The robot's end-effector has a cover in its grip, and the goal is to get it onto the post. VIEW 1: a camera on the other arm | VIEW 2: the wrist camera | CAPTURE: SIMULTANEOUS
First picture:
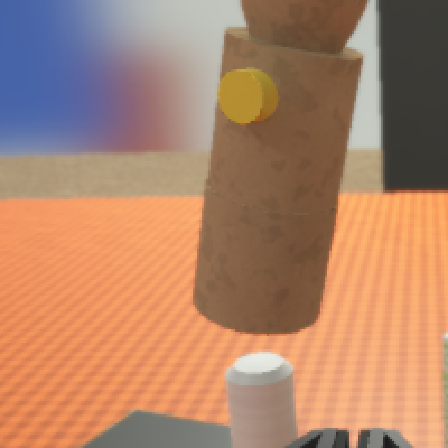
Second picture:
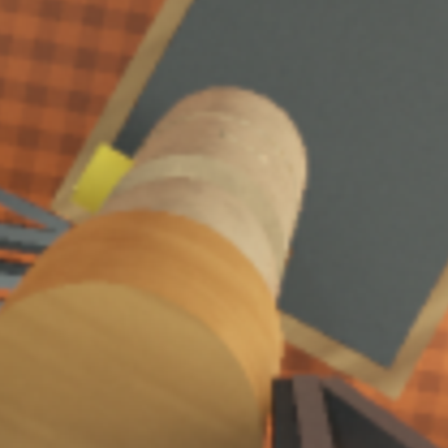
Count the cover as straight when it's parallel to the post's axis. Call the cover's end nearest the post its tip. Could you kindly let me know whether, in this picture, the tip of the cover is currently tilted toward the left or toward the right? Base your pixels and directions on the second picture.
The tip is tilted toward the right.
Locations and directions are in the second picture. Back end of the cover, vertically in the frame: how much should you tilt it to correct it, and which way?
12°, up
